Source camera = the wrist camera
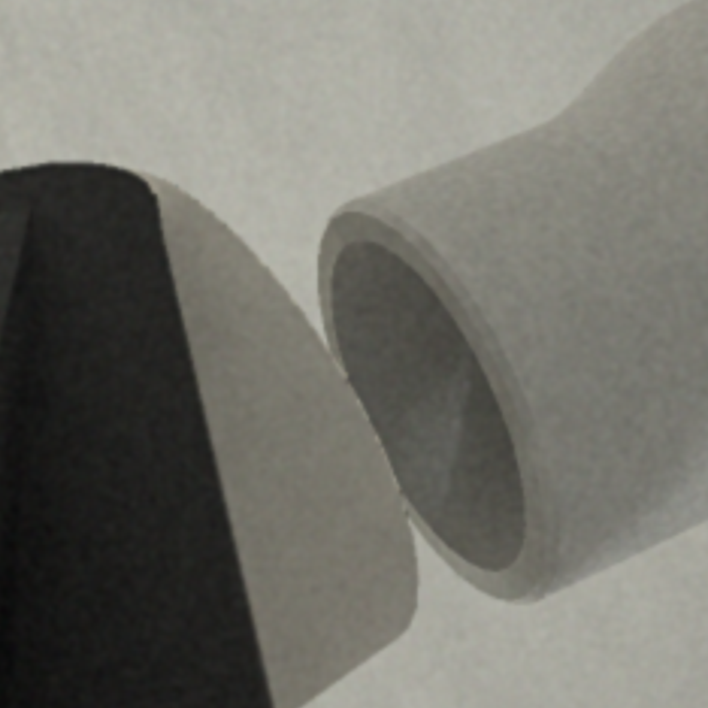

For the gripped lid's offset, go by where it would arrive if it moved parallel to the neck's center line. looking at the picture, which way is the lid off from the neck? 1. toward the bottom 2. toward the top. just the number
2

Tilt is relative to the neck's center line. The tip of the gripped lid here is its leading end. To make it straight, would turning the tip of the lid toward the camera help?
Yes

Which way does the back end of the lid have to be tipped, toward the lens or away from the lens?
Away from the lens

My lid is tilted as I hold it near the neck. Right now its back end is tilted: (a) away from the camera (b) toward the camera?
b

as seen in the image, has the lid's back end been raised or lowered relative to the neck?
it's been lowered.

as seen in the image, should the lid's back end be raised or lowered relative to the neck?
it should be raised.

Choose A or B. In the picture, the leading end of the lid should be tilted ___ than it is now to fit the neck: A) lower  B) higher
A
